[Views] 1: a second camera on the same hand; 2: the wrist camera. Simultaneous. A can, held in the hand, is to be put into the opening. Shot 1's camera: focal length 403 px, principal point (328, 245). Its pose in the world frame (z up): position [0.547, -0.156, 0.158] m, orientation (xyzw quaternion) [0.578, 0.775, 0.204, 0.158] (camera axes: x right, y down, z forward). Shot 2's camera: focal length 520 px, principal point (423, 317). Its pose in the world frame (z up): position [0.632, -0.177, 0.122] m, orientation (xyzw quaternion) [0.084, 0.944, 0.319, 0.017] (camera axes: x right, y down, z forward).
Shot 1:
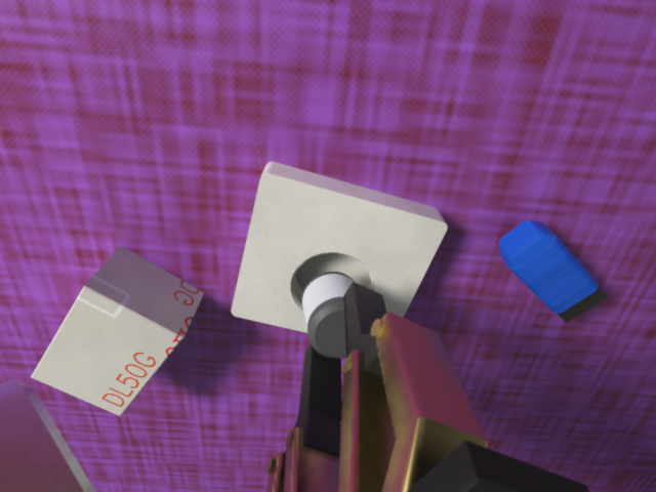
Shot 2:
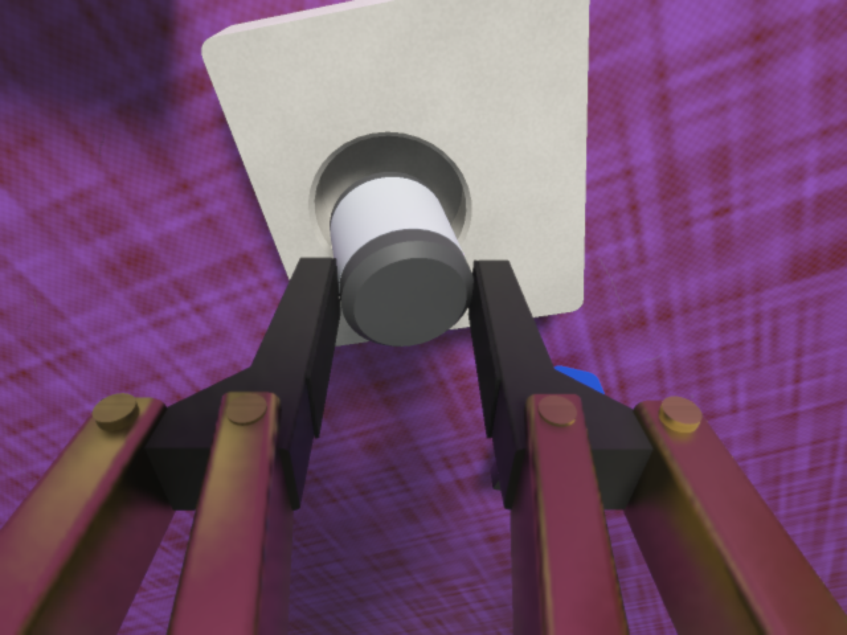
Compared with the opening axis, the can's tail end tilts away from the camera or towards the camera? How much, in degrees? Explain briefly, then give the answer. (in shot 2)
Leading end at (385, 219)
20 mm back along its center line: (401, 274)
If it were straight, that would be at (381, 268)
The difference has a component of 5.8 px away from the camera
At about 4.46 px/mm, that's 5.8 / 4.46 = 1.3 mm
Its tail end leans asin(1.3 / 20) = 4° that way, so its leading end points towards the camera
Answer: Away, 4°

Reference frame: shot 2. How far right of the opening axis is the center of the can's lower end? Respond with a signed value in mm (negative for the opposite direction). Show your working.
Leading end at (385, 219), opening at (390, 214)
Gap along the axis ≈ 4.1 mm
Pushed straight in, it lands at (386, 211)
Its miss has a component of 4.8 px left
Scale that way ≈ 4.44 px/mm
Offset = 4.8 / 4.44 = 1.1 mm
Answer: -1.1
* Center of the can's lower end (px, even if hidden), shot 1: (330, 295)
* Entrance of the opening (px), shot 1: (332, 288)
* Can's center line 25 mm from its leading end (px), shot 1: (340, 327)
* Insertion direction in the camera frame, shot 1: [0.01, -0.50, 0.87]
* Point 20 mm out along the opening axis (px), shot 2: (387, 259)
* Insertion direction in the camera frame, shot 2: [-0.02, -0.61, 0.80]
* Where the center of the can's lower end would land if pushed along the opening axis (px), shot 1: (330, 289)

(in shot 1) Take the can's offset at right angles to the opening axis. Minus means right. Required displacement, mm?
-1.0 mm

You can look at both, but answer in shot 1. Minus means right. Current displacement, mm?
1.0 mm
